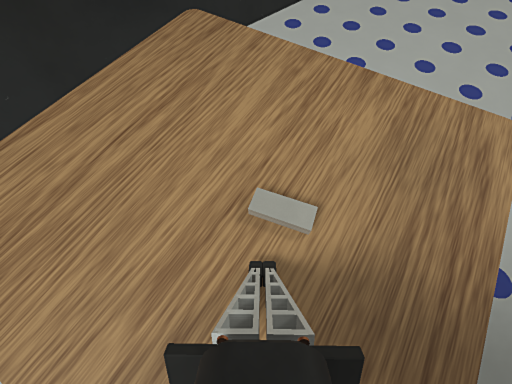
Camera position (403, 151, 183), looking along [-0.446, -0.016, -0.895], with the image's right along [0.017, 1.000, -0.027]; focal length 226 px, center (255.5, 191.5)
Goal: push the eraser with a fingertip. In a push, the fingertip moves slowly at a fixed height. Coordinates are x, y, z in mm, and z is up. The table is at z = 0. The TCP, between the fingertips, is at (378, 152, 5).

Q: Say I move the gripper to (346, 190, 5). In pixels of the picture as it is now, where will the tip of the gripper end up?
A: (308, 224)

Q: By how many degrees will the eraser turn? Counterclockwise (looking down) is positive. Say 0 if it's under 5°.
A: 17
